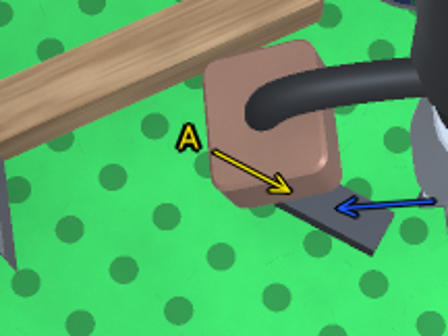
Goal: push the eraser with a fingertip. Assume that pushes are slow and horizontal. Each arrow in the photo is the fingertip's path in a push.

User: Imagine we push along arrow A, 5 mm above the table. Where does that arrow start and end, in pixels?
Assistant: From [214, 151] to [288, 190]

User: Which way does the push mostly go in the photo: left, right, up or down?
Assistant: right

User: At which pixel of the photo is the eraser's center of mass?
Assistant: [334, 209]

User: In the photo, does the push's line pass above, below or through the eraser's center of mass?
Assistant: Through it

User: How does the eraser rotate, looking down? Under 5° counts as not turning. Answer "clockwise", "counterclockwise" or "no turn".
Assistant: no turn
